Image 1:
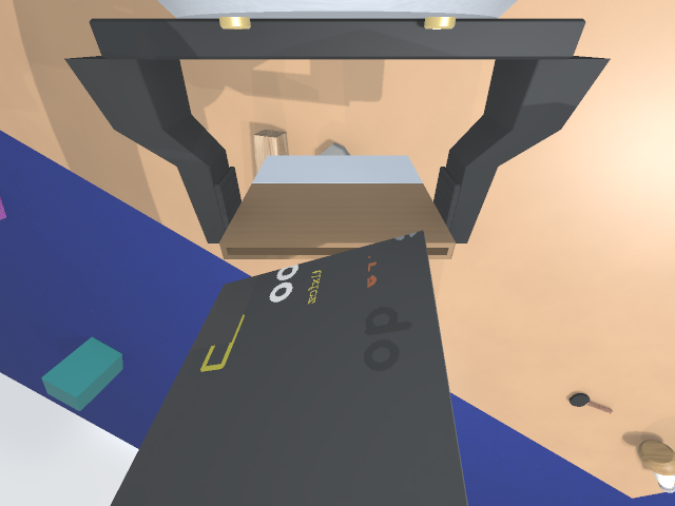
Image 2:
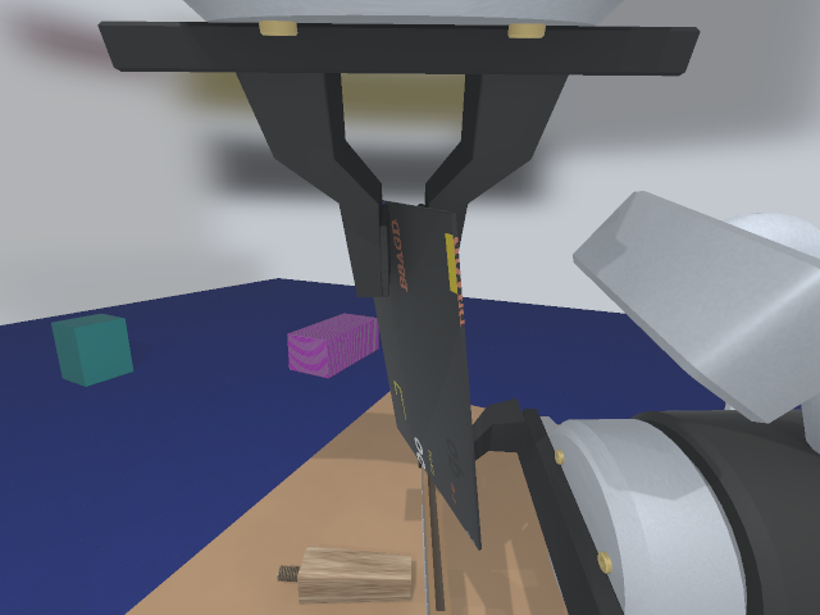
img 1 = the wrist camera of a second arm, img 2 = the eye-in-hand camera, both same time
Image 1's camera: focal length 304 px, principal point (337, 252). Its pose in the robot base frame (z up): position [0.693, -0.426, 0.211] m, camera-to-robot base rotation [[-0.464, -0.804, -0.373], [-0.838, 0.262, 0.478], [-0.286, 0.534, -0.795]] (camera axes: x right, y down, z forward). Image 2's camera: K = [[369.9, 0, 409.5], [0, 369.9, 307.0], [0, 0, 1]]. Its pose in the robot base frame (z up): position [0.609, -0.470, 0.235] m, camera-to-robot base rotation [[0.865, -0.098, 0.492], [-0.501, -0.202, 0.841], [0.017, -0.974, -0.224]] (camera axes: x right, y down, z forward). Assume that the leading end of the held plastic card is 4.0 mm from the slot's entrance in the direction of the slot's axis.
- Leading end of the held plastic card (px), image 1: (311, 261)
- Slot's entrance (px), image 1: (337, 251)
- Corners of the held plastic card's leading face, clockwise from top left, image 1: (228, 282), (416, 231), (417, 234), (230, 284)
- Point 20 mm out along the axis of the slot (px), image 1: (337, 311)
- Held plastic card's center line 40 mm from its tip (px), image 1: (263, 453)
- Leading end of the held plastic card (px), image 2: (431, 477)
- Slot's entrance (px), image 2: (432, 503)
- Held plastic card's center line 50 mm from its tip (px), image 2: (411, 340)
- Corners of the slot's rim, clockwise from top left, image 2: (424, 433), (430, 433), (445, 610), (436, 610)
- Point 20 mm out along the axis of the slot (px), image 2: (433, 460)
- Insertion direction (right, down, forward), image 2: [0.02, 0.87, 0.49]
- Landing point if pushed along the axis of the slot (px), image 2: (431, 484)
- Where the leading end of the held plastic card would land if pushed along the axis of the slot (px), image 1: (312, 251)
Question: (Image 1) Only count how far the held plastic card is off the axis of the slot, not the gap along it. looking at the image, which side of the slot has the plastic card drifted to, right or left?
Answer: left
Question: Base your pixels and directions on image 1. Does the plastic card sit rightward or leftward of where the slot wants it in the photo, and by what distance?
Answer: Leftward, 6.3 mm
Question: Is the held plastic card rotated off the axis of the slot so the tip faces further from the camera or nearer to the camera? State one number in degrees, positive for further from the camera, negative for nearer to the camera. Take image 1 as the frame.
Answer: -6.3
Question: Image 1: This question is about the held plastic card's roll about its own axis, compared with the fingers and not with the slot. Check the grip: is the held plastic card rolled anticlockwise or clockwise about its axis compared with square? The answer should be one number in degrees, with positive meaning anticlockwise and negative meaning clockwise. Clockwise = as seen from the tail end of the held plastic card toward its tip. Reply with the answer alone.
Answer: 24.1
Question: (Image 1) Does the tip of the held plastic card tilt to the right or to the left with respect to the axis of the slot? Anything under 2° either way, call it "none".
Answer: Right
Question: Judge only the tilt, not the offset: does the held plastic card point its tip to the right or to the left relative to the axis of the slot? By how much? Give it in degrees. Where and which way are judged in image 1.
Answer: Right, 5.9°
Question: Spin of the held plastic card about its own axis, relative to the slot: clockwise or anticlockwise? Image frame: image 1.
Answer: Anticlockwise
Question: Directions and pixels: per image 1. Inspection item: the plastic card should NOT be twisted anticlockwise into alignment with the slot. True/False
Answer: True
